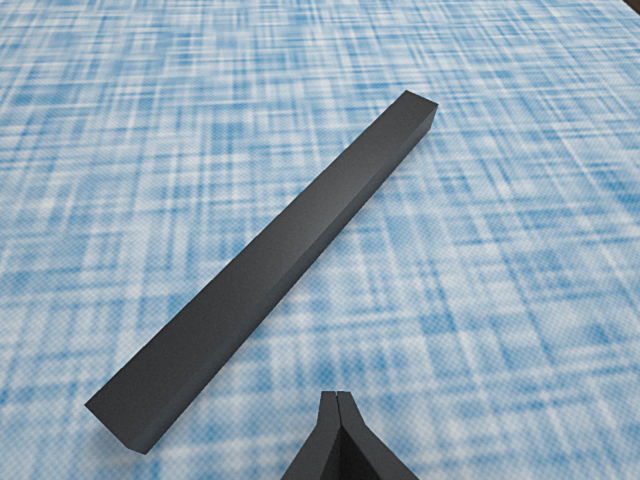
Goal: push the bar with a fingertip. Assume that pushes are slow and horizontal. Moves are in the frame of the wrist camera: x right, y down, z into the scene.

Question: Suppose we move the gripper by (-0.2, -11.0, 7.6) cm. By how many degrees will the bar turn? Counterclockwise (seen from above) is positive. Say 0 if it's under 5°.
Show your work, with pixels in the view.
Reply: The push goes from (335, 422) to (324, 133).
In the view, it goes mostly up.
The center of mass is at (309, 225).
The push's line passes right of the center of mass.
Pushing up, right of the center of mass, turns it counterclockwise.
Answer: 15

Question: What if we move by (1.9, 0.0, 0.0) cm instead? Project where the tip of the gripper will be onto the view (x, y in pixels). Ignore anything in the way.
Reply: (397, 422)
